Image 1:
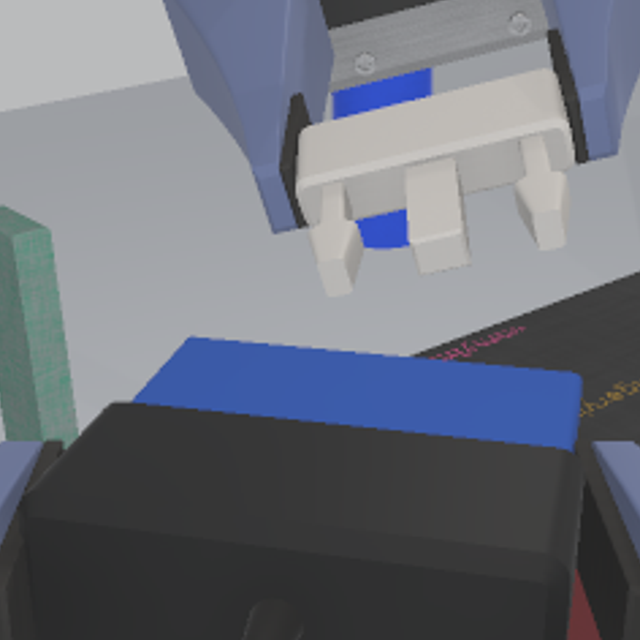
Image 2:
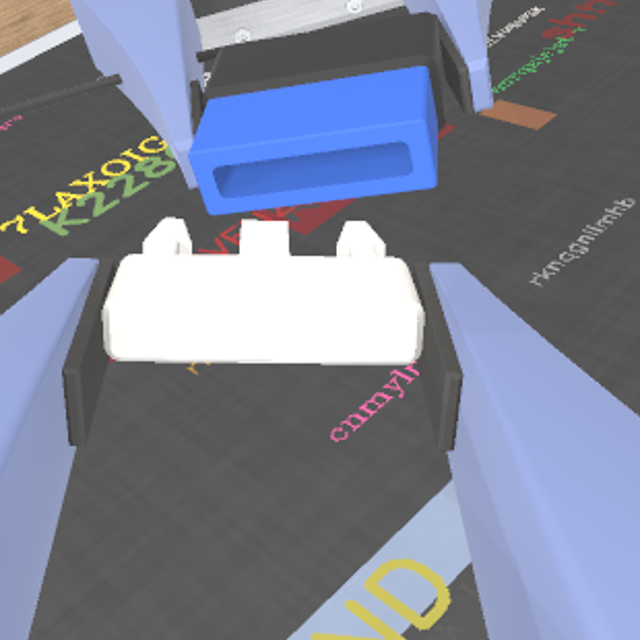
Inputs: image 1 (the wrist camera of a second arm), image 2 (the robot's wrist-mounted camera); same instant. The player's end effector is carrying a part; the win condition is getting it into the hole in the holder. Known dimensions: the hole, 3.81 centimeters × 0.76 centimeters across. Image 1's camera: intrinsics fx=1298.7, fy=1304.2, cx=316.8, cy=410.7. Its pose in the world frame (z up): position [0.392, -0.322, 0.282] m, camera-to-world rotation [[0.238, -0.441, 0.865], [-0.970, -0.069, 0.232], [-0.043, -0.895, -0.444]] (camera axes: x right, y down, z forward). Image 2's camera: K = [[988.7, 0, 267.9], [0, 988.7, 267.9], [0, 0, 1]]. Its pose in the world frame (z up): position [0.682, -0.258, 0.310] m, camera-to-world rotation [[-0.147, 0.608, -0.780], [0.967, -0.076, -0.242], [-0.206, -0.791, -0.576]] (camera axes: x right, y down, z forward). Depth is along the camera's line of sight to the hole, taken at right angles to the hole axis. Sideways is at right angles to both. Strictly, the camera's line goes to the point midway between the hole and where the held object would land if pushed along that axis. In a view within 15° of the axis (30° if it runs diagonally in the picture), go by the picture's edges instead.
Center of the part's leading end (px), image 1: (440, 254)
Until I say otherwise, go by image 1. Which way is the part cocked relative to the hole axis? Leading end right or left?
Right
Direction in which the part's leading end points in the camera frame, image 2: [0.00, -0.36, 0.93]
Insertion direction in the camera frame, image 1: [-0.24, 0.41, -0.88]
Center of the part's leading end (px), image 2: (264, 237)
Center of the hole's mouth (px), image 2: (311, 171)
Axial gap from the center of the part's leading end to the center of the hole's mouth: 32 mm
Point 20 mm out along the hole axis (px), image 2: (298, 235)
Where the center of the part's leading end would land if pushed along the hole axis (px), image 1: (395, 342)
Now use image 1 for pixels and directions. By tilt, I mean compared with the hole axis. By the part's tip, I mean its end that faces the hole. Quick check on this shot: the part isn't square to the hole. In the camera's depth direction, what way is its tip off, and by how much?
Away from the camera, 10°
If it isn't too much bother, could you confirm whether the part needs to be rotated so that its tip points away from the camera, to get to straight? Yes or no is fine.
No
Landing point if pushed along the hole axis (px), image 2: (289, 131)
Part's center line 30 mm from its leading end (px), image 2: (263, 313)
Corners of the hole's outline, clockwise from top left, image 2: (210, 167), (407, 140), (414, 174), (221, 199)
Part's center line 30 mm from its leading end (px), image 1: (430, 141)
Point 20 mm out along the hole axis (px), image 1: (407, 349)
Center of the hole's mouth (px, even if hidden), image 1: (376, 414)
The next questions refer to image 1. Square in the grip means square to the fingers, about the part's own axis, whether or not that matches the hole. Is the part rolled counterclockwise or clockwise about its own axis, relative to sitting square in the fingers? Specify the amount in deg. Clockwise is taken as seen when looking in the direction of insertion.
0°
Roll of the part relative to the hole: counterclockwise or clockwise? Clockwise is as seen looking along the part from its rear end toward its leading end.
Clockwise
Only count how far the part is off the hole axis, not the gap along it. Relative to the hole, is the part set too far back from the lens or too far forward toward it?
Too far forward toward the lens, 9 mm.
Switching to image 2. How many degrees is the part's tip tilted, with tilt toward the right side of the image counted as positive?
-5°
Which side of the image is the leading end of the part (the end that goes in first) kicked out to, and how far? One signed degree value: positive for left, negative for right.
5°
